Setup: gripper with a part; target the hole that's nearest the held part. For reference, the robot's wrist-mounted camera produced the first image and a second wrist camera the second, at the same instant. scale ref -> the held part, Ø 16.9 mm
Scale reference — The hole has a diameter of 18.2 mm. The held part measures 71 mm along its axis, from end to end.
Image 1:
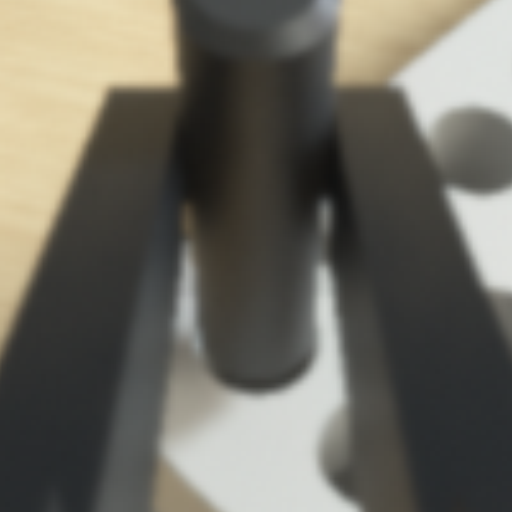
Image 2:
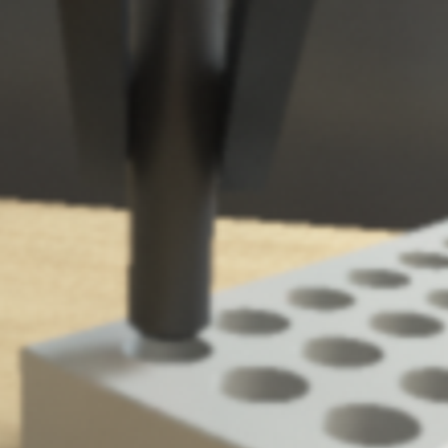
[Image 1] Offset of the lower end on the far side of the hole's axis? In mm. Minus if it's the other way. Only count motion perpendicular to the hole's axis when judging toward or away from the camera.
-1
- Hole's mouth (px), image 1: [258, 339]
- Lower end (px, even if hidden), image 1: [256, 332]
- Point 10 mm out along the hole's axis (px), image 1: [258, 305]
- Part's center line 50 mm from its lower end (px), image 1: [255, 116]
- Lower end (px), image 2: [168, 330]
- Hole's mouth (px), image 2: [169, 348]
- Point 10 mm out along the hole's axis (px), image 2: [170, 301]
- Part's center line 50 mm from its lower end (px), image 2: [175, 78]
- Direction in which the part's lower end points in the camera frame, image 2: [-0.03, 0.98, 0.18]
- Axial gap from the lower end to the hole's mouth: 4 mm
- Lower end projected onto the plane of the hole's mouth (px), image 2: [167, 350]
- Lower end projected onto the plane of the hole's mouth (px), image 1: [256, 346]
